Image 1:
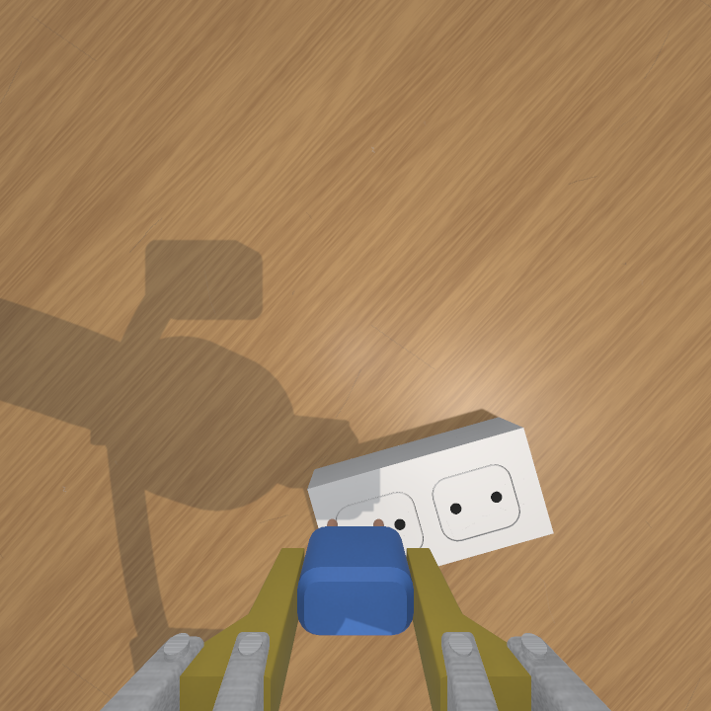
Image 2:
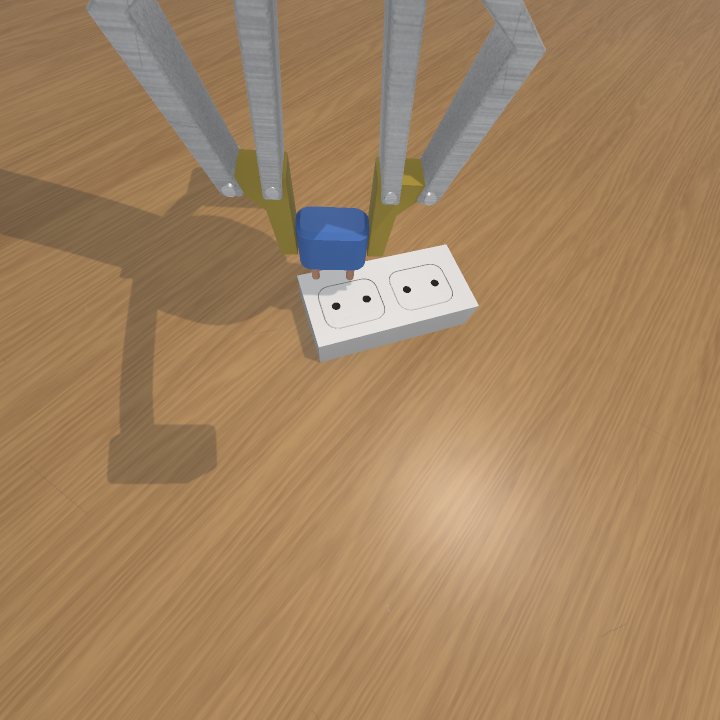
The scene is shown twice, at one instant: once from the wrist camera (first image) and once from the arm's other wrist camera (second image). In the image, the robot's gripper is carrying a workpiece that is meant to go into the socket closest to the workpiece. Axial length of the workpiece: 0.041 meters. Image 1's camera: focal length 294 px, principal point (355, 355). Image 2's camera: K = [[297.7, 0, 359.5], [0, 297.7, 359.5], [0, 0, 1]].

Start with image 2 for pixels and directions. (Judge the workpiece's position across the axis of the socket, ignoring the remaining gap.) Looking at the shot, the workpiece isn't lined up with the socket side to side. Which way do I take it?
Right
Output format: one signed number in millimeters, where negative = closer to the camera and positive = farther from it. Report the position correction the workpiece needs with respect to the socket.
-9
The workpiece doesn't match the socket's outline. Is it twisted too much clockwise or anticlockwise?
clockwise
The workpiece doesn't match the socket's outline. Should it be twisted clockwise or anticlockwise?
anticlockwise
